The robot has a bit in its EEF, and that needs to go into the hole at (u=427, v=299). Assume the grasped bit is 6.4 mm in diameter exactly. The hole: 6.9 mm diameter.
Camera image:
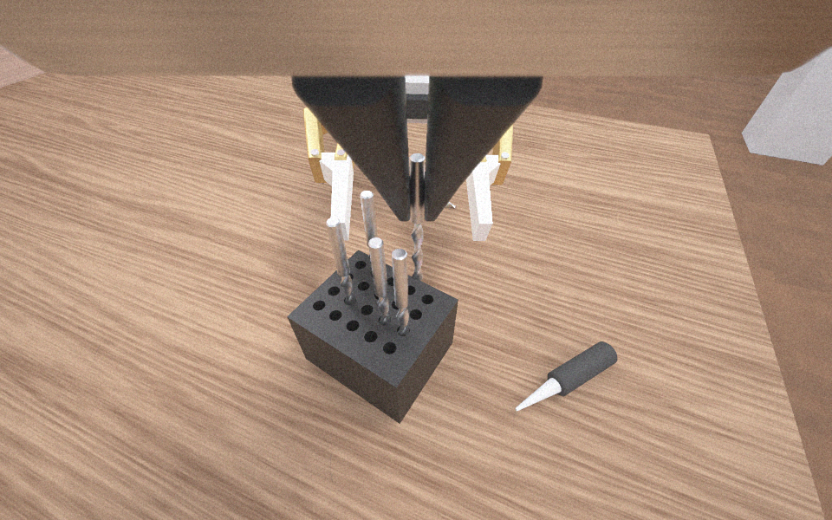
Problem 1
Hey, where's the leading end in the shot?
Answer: [417, 278]

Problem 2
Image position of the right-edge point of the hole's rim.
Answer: [433, 299]

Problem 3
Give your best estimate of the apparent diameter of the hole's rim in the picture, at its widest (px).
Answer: 12 px

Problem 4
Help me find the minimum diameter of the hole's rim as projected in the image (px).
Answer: 10 px

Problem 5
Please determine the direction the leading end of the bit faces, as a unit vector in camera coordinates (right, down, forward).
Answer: [0.00, 0.70, 0.72]

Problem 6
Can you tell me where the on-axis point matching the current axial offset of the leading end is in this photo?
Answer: [427, 291]

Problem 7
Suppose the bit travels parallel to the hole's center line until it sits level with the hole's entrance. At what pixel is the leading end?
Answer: [417, 286]

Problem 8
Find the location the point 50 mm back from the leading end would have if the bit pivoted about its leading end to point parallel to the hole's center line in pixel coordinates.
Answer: [417, 209]

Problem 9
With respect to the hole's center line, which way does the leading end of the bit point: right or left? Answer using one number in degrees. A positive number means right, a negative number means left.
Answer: 0

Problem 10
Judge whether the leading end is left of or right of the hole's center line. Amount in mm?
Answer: left, 6 mm

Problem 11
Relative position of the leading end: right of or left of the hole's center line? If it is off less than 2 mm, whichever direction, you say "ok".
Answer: left

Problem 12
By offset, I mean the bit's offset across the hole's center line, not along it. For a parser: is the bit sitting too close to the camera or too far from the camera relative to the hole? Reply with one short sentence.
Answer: It is too far from the camera.

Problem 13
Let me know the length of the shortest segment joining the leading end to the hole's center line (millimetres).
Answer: 11 mm
